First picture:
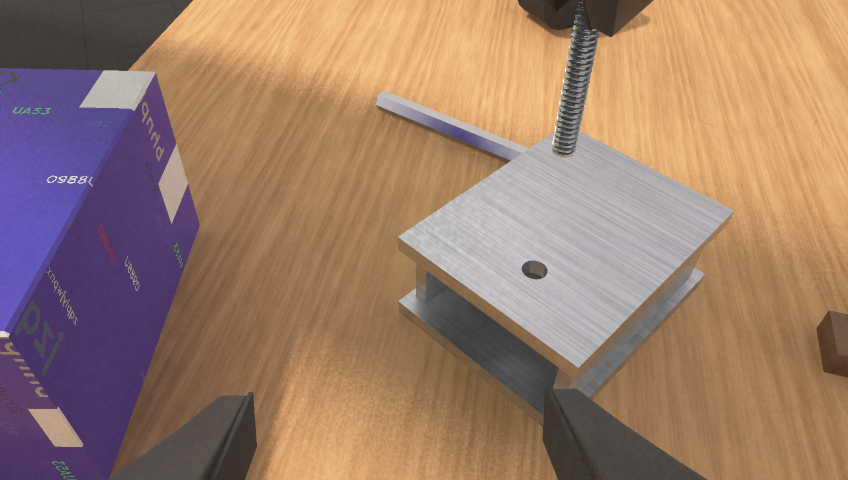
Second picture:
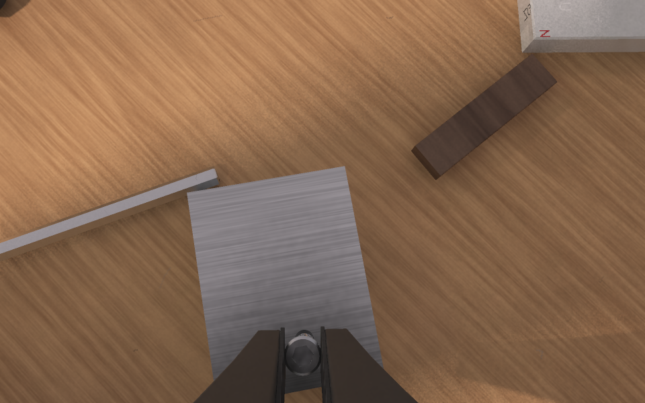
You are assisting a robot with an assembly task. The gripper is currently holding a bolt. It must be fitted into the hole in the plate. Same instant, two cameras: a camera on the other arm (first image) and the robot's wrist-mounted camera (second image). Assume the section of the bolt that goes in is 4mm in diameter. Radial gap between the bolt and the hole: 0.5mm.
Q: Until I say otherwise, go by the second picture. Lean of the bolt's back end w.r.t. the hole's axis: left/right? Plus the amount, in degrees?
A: Left, 1°
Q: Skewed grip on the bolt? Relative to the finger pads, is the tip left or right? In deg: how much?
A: Right, 1°
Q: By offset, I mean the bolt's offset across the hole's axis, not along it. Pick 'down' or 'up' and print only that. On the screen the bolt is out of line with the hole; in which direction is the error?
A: up
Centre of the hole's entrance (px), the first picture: (534, 269)
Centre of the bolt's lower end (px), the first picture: (563, 151)
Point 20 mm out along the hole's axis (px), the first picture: (550, 190)
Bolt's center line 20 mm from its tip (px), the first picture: (584, 38)
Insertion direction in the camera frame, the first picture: [-0.02, 0.71, 0.70]
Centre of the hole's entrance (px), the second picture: (304, 339)
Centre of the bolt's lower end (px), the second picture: (304, 342)
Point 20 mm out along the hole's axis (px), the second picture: (304, 345)
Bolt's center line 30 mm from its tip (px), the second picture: (302, 355)
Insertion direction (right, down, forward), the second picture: [-0.04, 0.17, 0.98]
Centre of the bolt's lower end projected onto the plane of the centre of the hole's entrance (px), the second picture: (304, 334)
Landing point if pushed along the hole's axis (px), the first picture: (539, 267)
